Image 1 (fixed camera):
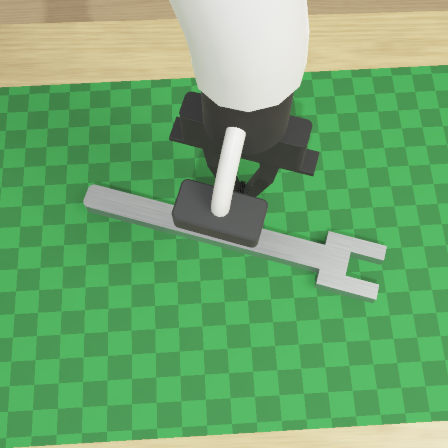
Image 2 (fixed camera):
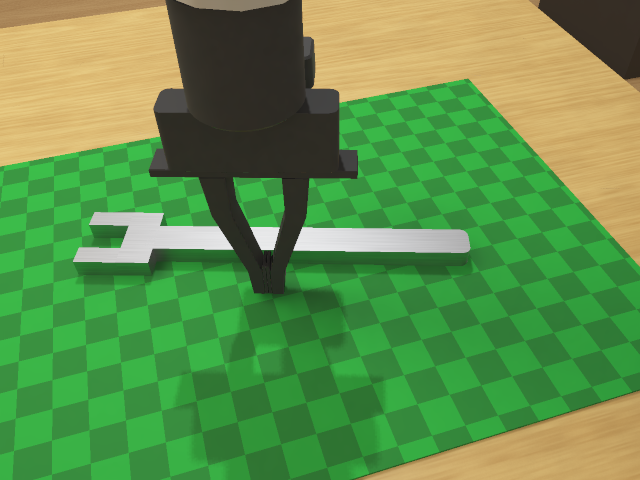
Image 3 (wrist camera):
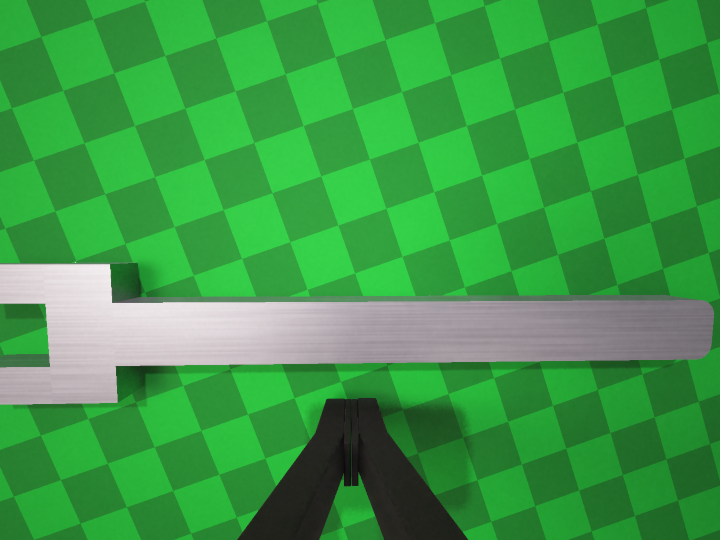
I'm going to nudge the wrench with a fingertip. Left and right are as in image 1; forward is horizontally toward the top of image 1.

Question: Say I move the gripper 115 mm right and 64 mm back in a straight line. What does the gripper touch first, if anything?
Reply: The wrench
